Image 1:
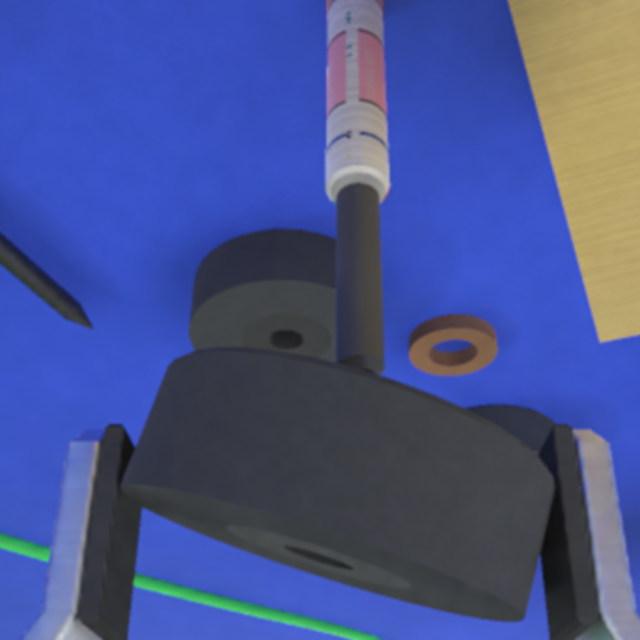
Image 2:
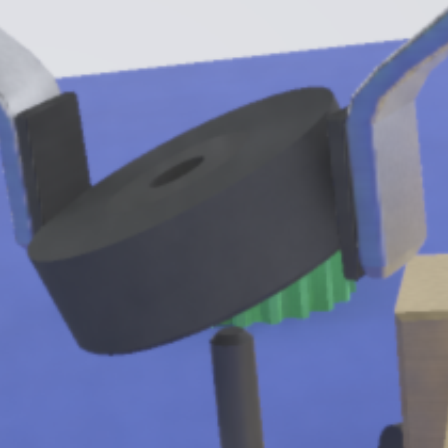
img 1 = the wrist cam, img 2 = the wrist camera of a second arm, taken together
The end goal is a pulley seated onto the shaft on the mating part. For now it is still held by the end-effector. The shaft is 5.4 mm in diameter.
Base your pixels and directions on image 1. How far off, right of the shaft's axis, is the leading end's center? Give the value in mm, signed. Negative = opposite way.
0
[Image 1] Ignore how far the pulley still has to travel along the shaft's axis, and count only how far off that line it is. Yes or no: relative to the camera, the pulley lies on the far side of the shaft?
No
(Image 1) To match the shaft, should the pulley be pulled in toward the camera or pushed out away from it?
Pushed out
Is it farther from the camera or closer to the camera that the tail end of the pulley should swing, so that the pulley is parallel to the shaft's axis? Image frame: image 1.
closer
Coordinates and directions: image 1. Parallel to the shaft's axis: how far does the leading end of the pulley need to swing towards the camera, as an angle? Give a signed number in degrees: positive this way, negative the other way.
-12
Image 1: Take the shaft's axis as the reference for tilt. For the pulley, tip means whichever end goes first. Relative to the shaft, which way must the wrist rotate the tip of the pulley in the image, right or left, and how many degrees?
Left, 18 degrees
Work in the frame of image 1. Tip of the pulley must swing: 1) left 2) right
1
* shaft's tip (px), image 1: [360, 376]
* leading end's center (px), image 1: [357, 431]
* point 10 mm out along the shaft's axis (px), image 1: [362, 459]
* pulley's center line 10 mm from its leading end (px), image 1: [328, 524]
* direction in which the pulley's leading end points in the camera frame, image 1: [0.30, -0.91, 0.30]
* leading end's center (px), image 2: [227, 268]
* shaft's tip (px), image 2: [230, 330]
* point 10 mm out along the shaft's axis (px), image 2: [223, 251]
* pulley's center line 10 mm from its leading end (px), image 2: [189, 196]
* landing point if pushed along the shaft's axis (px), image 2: [233, 327]
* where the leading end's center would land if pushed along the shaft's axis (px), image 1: [357, 369]
